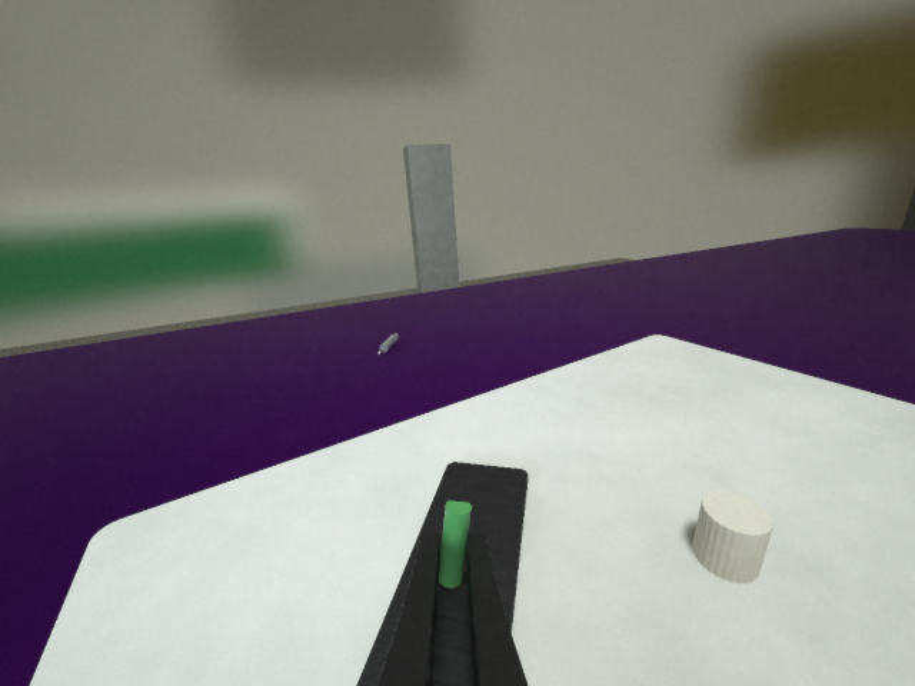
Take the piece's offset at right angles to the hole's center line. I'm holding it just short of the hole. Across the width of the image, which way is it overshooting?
To the left.
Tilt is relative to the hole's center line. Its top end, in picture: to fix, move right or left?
left
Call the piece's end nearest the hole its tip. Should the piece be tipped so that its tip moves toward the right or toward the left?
Its tip should move toward the right.
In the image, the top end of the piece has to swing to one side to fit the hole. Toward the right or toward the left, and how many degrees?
Toward the left, 10.6°
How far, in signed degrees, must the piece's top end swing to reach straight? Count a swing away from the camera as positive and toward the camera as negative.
-7.6°
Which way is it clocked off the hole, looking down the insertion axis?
Counterclockwise
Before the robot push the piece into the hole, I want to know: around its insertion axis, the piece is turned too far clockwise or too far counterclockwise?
Too far counterclockwise
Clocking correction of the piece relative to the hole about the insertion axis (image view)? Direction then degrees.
CW 14.9 deg
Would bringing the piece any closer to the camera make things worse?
Yes
